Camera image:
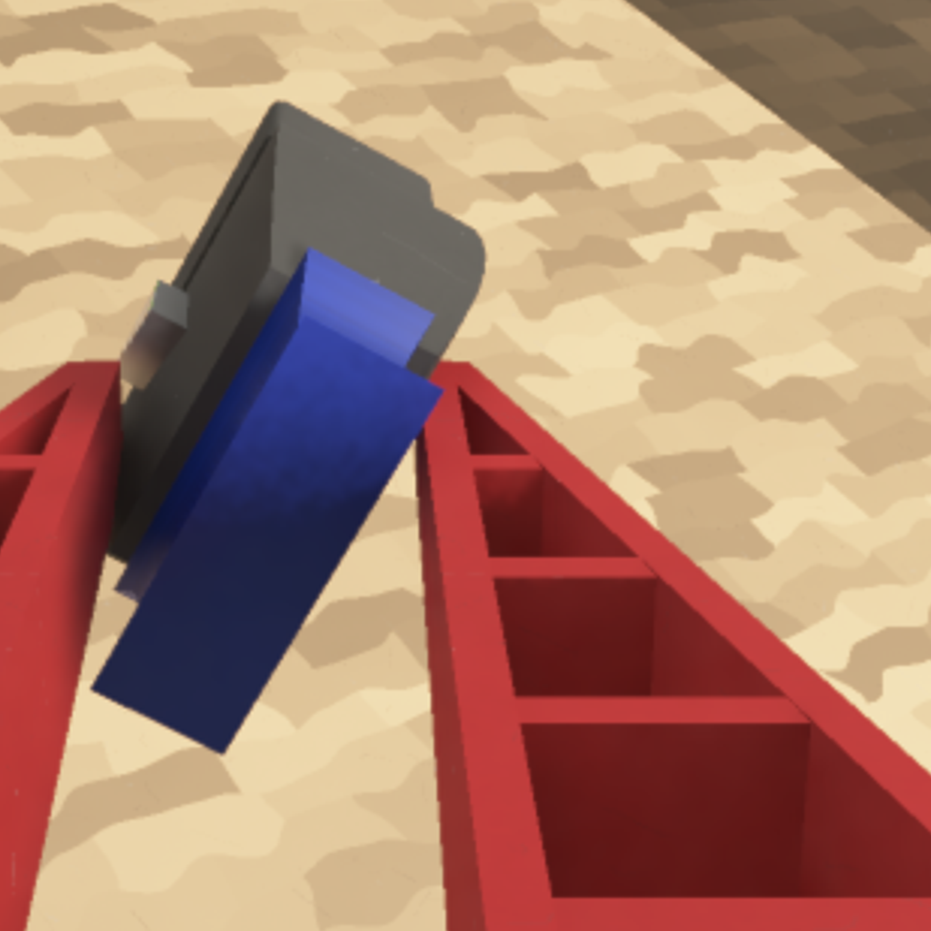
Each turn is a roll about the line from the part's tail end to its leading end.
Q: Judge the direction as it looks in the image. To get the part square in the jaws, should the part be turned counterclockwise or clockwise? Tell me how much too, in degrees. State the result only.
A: Counterclockwise, 29 degrees
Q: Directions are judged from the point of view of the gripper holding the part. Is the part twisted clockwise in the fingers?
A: Yes
